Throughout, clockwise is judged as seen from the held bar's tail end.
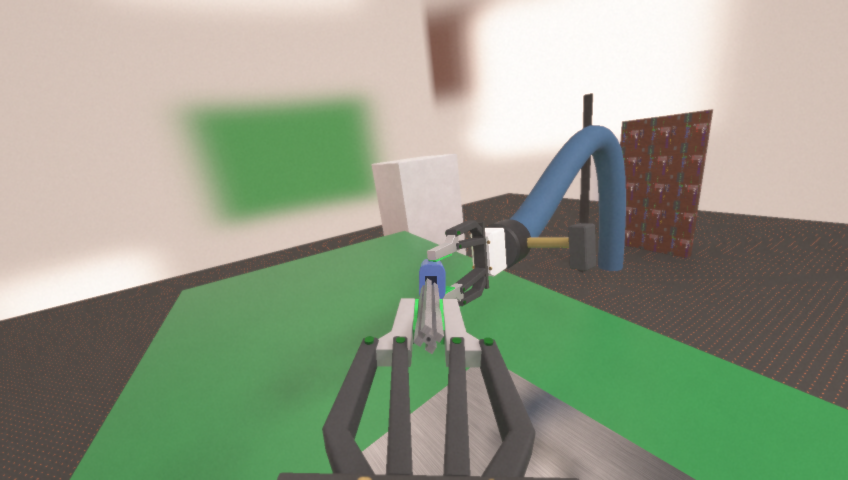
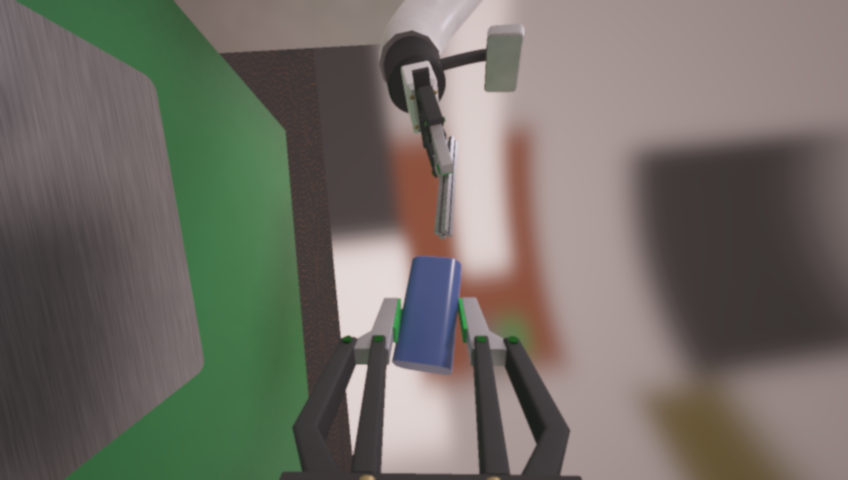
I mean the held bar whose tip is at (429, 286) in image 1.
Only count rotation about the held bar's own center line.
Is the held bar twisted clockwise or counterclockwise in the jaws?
clockwise
